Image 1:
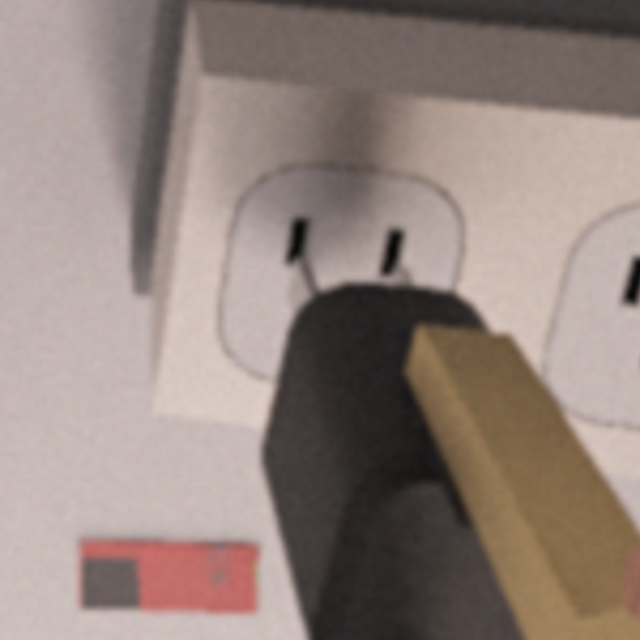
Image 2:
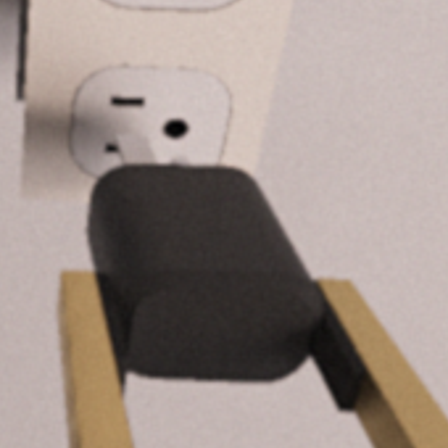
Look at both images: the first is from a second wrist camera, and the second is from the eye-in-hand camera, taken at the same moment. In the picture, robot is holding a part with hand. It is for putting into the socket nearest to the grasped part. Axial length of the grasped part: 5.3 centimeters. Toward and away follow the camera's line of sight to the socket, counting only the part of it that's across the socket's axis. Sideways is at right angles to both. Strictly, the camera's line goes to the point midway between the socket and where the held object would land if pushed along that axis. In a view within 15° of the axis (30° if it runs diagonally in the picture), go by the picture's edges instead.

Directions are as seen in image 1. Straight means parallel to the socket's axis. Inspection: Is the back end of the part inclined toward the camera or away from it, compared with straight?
The back end is inclined 8° away from the camera.

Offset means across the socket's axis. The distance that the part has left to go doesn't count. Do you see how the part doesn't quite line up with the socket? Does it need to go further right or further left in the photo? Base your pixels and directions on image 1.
It needs to go further right.

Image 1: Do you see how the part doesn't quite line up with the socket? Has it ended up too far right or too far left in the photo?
It's ended up too far left.

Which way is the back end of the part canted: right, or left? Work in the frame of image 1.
It's canted right.

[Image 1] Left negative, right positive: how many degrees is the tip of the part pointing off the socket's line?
-3°
